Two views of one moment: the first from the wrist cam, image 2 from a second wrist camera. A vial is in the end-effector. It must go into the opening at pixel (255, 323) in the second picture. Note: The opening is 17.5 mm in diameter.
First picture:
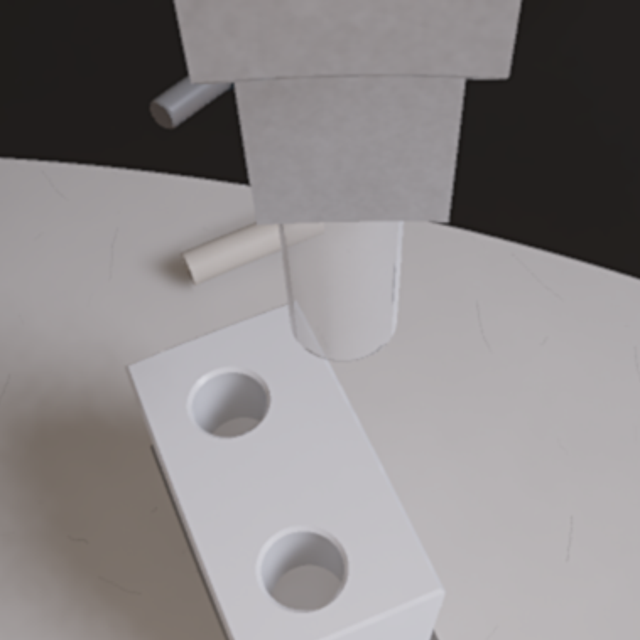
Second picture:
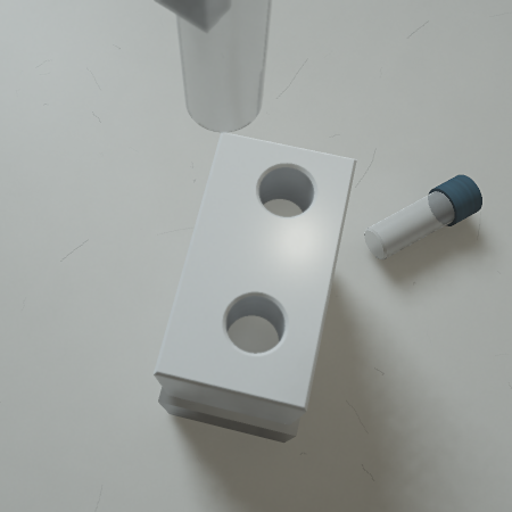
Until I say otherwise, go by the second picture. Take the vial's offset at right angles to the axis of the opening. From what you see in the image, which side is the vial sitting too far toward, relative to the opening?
The left
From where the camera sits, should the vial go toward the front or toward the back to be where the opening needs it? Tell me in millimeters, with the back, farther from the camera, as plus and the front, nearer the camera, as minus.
-32.2 mm
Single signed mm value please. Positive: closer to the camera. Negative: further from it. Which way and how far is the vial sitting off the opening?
-32.2
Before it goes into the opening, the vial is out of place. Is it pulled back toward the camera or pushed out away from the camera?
Pushed out
